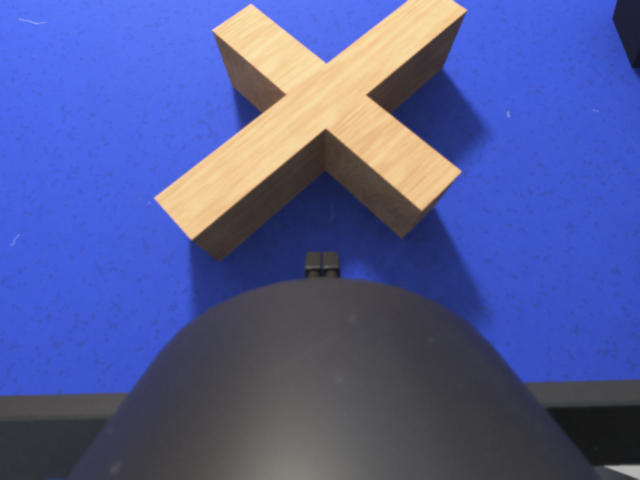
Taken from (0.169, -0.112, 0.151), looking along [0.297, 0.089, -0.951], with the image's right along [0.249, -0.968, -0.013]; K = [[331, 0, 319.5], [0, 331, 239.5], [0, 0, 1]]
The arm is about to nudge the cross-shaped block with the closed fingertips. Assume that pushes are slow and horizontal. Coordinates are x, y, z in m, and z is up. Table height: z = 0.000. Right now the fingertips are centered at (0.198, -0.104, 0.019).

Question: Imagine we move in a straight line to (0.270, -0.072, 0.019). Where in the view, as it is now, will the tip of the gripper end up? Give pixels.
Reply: (296, 112)

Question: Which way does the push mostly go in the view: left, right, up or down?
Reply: up

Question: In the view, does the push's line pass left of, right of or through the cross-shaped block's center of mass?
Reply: Left of it

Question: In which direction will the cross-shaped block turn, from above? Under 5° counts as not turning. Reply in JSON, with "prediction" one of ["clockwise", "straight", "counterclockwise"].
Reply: {"prediction": "clockwise"}

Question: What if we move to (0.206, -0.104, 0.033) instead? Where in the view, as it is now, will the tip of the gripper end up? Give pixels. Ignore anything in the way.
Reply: (327, 241)
